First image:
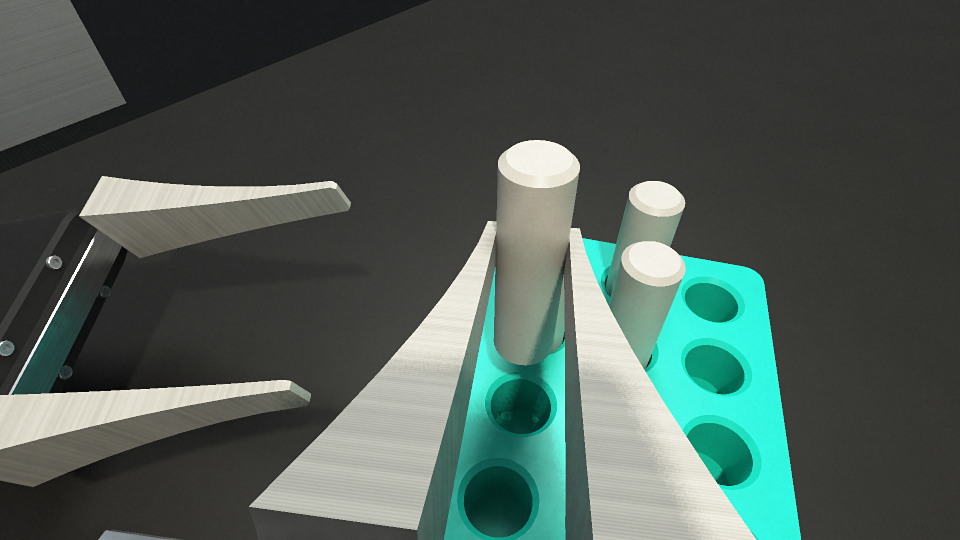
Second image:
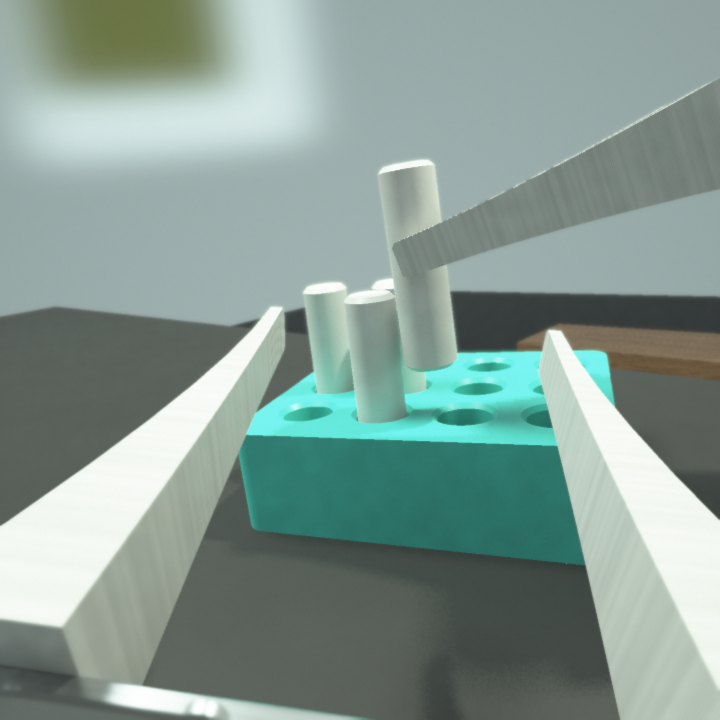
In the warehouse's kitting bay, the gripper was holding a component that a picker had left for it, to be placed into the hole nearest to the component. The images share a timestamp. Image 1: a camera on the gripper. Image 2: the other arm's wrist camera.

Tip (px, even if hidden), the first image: [523, 344]
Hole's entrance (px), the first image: [521, 402]
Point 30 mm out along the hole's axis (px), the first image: [525, 356]
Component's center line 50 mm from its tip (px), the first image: [532, 234]
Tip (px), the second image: [431, 365]
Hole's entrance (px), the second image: [464, 413]
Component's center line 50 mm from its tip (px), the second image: [414, 235]
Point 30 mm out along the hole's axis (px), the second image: [459, 339]
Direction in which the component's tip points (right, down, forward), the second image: [0.16, 0.96, 0.25]
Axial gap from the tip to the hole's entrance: 21 mm
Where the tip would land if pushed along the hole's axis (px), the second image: [436, 415]
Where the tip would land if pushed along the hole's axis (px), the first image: [520, 375]
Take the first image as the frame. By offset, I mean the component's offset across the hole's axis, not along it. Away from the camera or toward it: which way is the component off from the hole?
away
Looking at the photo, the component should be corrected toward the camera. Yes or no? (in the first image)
Yes
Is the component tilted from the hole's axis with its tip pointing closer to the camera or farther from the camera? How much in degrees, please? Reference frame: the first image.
Closer, 3°
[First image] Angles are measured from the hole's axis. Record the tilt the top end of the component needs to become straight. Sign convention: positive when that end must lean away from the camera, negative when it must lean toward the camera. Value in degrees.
-3°
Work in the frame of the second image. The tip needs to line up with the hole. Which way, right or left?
Right
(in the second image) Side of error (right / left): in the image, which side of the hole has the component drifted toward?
Left
